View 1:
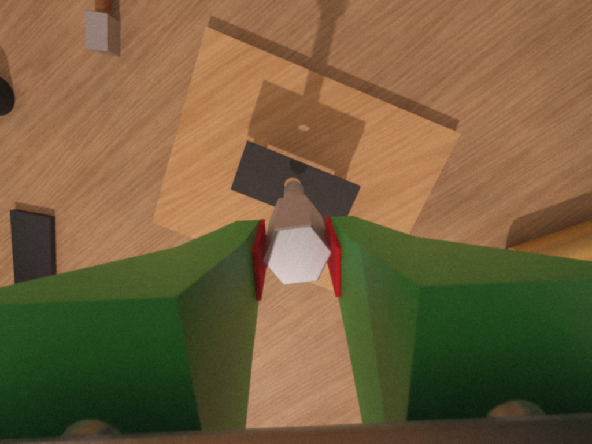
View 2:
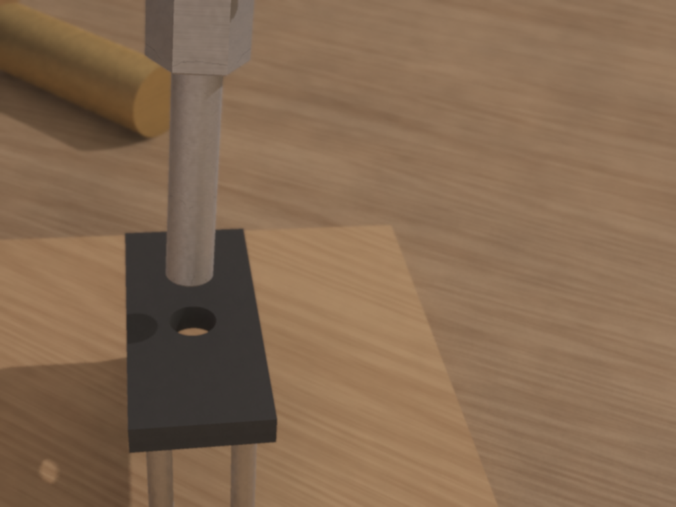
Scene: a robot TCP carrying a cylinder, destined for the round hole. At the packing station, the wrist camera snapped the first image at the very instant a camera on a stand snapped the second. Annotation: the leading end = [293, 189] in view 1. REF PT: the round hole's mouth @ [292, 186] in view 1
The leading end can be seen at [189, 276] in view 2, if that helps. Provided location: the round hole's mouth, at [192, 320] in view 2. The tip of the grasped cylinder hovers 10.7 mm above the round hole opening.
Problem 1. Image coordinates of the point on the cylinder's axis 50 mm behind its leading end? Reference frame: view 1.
[295, 222]

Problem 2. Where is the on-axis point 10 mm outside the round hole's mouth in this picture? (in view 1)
[291, 189]

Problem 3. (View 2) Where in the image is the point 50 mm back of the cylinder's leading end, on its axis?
[198, 37]

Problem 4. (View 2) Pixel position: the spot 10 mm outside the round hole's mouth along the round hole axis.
[192, 281]

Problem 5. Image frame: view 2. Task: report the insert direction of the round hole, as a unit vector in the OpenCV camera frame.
[-0.07, 0.82, 0.57]

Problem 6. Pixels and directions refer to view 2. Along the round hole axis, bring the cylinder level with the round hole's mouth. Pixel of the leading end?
[189, 317]

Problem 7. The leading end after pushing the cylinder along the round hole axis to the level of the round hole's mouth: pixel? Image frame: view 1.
[294, 186]

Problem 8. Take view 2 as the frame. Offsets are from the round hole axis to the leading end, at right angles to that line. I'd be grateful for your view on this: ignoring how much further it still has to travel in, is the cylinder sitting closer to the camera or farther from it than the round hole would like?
farther

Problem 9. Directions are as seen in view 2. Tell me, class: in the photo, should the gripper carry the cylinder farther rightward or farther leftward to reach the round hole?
It should carry it farther rightward.

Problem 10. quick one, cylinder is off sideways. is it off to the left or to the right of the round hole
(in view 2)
to the left

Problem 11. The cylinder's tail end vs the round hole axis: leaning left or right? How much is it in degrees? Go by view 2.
right, 3°

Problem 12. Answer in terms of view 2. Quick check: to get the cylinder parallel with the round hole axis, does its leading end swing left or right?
right

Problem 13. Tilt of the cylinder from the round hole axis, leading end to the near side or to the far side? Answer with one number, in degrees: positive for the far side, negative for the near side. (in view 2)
-5

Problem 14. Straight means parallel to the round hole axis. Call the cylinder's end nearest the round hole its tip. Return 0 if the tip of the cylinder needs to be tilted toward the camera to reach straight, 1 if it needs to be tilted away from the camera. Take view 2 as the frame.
1

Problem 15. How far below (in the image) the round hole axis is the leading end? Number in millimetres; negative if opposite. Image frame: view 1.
0

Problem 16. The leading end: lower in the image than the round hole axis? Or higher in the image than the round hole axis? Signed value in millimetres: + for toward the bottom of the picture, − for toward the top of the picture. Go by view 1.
0
